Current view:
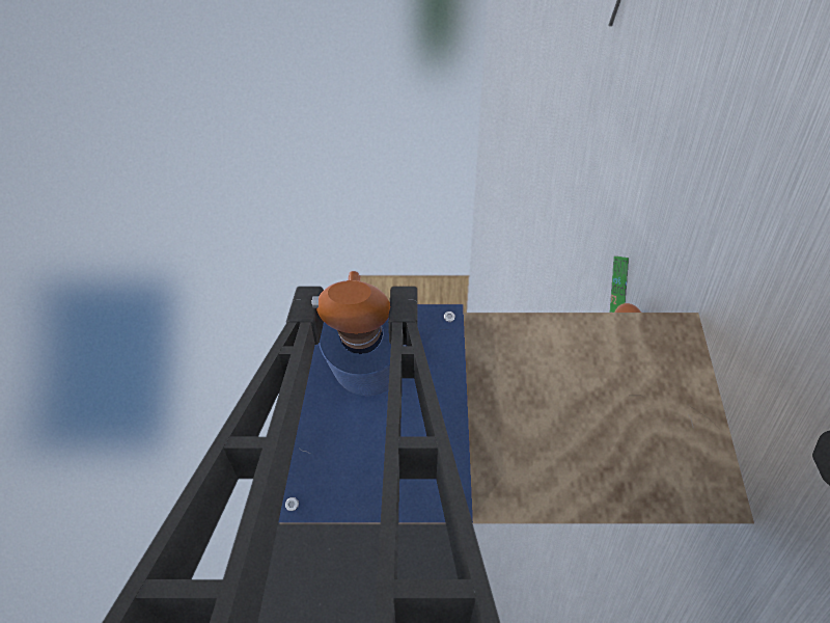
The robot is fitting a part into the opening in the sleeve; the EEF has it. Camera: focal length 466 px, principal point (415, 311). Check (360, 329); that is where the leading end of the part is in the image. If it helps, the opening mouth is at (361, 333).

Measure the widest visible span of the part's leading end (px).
41
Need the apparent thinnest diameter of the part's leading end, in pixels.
37
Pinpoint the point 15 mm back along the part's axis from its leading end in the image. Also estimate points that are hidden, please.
(354, 309)
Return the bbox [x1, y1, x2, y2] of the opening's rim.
[340, 314, 382, 353]
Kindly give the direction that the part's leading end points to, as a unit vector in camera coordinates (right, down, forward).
[0.00, 0.40, 0.92]
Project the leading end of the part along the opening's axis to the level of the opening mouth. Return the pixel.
(361, 333)
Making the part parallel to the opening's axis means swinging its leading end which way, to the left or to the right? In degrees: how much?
0.0°
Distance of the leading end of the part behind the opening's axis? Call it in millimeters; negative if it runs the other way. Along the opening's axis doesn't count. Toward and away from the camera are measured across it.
0.1
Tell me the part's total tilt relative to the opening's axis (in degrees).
0.0
